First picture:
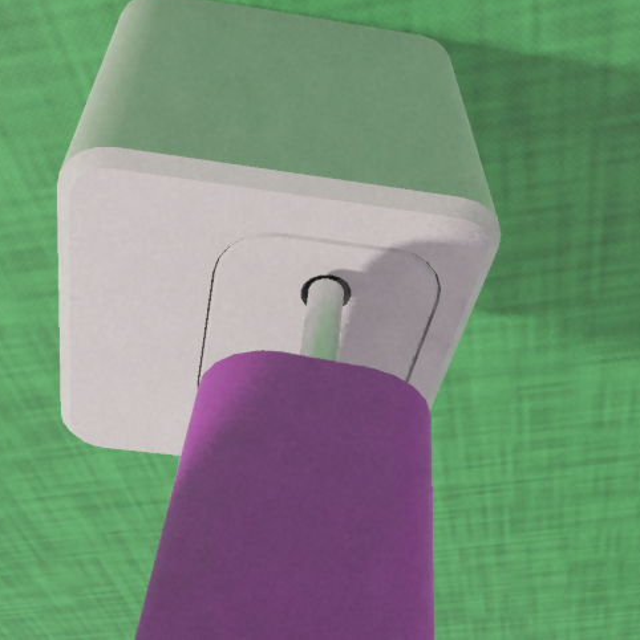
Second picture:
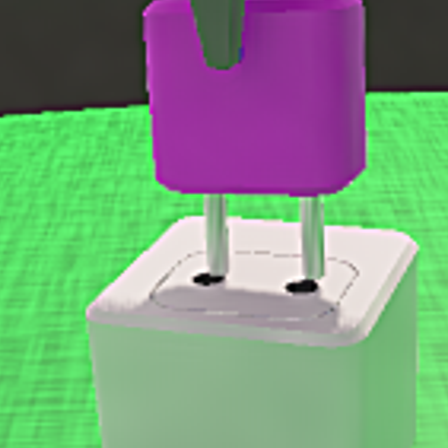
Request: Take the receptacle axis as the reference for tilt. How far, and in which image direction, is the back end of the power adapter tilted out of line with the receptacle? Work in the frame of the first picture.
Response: 6° to the left
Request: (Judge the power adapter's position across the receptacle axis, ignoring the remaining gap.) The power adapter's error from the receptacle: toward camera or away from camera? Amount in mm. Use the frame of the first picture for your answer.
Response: Toward camera, 2.3 mm.
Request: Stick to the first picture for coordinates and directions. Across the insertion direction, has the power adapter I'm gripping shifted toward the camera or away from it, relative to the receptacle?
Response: It has shifted toward the camera.
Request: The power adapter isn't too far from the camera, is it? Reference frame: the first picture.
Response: No, it isn't.
